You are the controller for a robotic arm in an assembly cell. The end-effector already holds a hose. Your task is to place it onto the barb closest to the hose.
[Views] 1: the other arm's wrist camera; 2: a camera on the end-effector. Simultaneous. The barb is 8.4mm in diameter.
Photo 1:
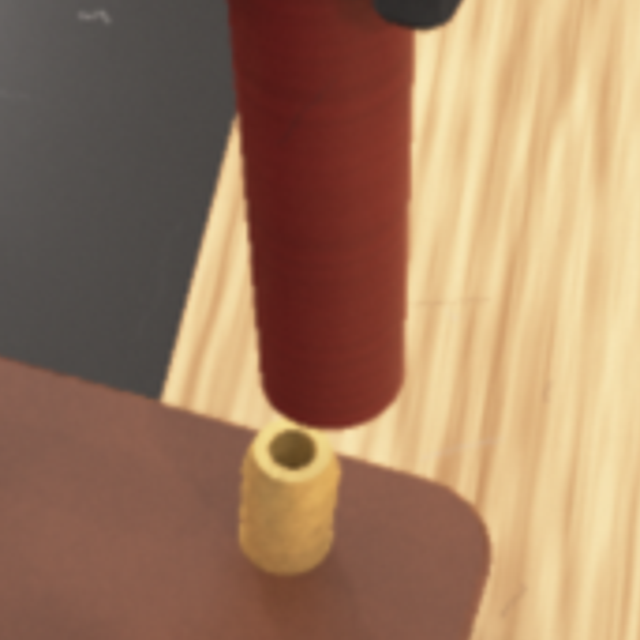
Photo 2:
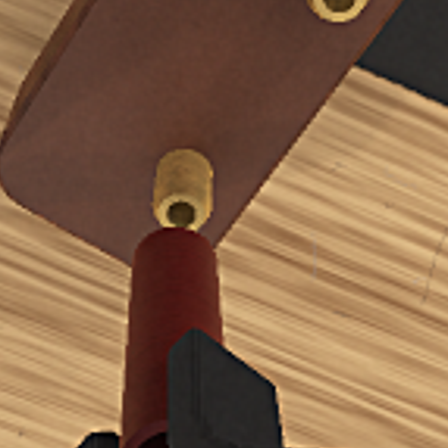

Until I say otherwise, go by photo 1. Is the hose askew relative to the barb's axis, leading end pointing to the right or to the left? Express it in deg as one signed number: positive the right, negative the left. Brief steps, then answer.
Leading end at (332, 375)
30 mm back along its center line: (323, 65)
If it were straight, that would be at (368, 69)
The difference has a component of 45.1 px to the left
At about 15.79 px/mm, that's 45.1 / 15.79 = 2.9 mm
Its rear end leans asin(2.9 / 30) = 6° that way, so its leading end points to the right
Answer: 6
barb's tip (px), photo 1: (292, 449)
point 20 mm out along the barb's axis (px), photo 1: (307, 286)
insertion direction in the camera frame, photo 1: [0.00, 0.45, 0.89]
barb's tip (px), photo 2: (181, 214)
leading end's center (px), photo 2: (174, 264)
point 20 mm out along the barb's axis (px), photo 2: (176, 287)
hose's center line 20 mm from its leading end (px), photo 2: (175, 334)
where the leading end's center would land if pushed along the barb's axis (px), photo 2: (177, 230)
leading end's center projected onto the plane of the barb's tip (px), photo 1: (323, 449)

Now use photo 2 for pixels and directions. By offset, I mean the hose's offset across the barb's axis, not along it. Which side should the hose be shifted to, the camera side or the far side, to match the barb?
The camera side, 2.5 mm.

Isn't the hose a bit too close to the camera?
No
